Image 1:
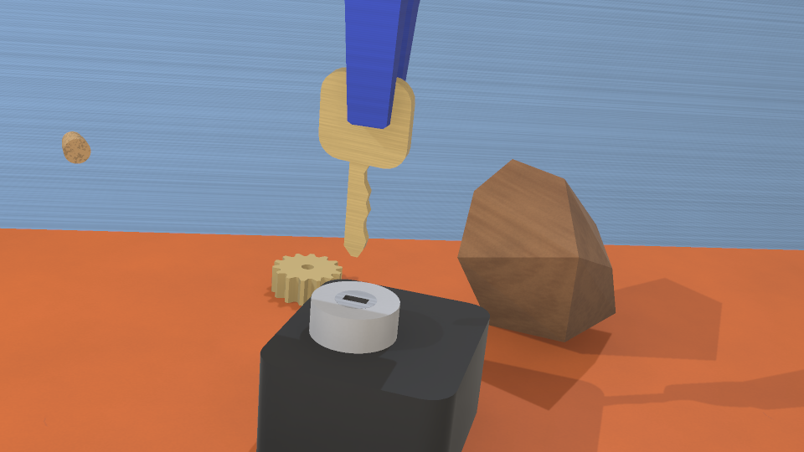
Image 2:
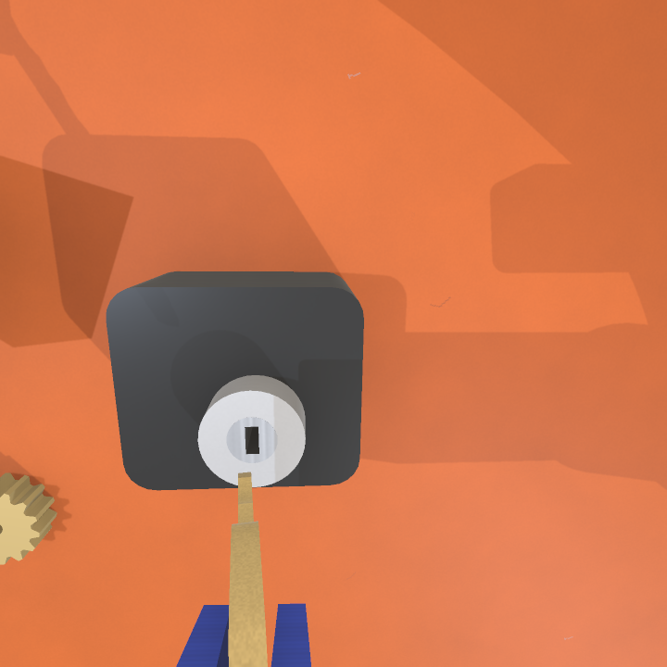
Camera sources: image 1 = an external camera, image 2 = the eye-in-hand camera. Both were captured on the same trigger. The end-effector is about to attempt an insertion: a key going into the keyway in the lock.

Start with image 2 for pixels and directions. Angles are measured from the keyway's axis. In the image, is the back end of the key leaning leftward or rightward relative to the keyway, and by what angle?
Rightward, 7°
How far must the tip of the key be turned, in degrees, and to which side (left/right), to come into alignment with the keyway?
7 degrees, right
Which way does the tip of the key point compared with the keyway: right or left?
Left
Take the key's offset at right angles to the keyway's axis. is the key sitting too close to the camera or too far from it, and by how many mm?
too far from the camera, 1.1 mm
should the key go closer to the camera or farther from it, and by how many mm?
closer to the camera, 1.1 mm
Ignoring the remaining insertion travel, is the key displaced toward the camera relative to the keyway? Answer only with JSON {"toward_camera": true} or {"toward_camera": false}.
{"toward_camera": false}
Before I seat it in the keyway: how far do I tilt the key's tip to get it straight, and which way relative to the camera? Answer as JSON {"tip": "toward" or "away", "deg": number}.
{"tip": "toward", "deg": 4}
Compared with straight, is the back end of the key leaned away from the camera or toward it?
Toward the camera
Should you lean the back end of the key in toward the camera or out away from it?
away
